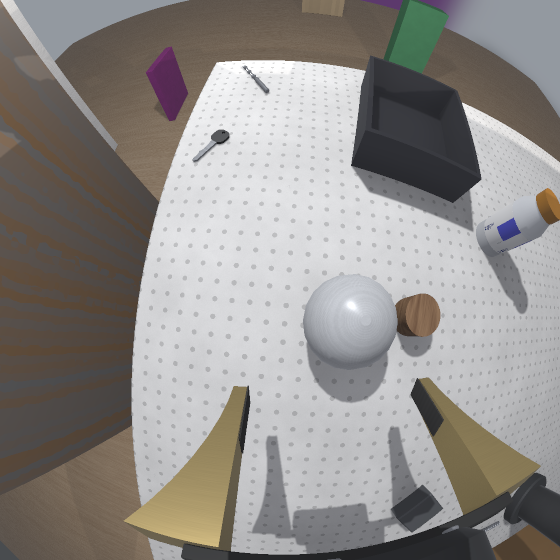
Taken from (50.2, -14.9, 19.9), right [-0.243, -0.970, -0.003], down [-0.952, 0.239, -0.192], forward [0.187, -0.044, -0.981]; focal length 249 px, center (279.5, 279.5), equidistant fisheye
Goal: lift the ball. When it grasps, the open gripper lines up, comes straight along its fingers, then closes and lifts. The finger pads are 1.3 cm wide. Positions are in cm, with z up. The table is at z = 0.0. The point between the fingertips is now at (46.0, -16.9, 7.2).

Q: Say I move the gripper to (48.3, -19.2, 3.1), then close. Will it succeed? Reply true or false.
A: true

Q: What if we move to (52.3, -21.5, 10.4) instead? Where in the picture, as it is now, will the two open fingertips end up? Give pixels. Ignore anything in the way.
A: (313, 234) and (480, 246)

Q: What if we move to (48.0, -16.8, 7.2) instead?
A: (237, 359) and (405, 355)
